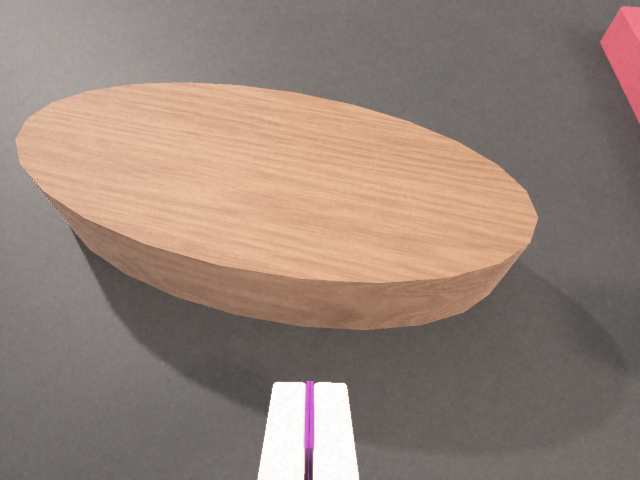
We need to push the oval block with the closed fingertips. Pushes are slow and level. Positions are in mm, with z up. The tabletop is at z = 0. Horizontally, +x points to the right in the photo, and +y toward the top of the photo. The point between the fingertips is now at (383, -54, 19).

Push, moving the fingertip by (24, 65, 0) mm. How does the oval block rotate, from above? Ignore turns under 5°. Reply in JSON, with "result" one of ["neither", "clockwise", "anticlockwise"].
{"result": "anticlockwise"}

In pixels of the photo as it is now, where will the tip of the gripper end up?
(373, 229)

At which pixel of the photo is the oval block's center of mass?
(267, 197)

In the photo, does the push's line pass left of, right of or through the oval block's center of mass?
Right of it
